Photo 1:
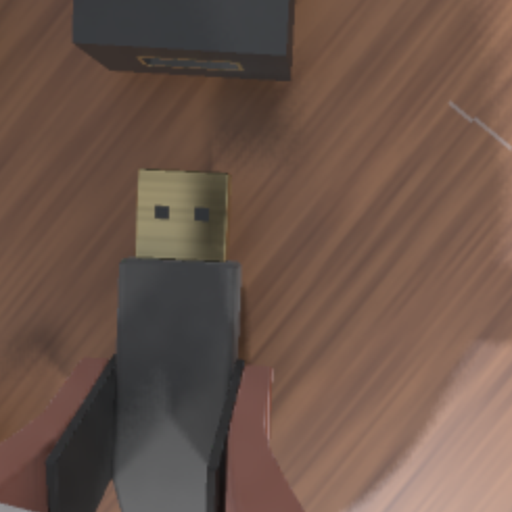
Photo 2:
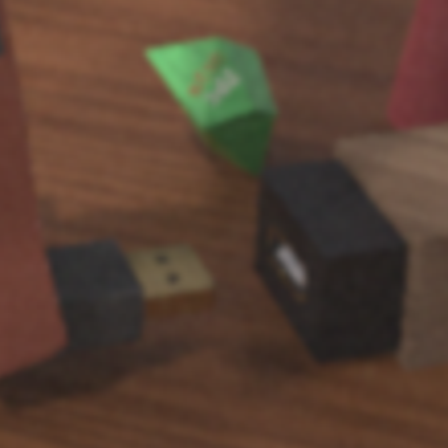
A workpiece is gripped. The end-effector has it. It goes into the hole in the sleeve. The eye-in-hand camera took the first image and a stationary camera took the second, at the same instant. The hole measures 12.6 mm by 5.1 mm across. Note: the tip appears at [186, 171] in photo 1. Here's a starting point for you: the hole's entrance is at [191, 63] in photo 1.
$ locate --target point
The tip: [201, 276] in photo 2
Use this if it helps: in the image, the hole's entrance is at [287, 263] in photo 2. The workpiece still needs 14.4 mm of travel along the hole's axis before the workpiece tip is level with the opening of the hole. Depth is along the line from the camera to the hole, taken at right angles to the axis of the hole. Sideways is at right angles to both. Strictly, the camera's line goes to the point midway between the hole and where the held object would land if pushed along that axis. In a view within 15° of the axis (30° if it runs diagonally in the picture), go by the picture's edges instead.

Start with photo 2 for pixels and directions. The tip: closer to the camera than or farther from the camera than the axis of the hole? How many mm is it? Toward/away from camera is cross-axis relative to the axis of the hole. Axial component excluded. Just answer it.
0 mm
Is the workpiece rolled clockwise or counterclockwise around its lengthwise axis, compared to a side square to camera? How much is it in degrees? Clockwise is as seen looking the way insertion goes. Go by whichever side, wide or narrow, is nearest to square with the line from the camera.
Clockwise, 35 deg
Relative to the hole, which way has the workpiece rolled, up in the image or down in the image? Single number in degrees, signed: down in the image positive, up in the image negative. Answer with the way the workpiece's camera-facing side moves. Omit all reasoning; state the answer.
0
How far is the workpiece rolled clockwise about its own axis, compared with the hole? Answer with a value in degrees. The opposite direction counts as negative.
0
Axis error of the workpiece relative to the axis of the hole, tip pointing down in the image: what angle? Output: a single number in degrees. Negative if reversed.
0
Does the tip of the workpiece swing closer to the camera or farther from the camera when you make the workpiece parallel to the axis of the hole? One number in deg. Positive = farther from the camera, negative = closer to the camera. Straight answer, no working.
0
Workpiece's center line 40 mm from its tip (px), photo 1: [174, 462]
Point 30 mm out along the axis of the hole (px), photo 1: [181, 286]
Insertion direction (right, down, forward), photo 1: [0.05, -1.00, -0.05]
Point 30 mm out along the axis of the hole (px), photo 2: [106, 292]
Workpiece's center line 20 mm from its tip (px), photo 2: [79, 295]
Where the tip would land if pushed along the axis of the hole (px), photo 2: [287, 262]
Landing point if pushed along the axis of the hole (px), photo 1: [190, 63]
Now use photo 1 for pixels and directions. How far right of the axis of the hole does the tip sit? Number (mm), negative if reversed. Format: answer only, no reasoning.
0
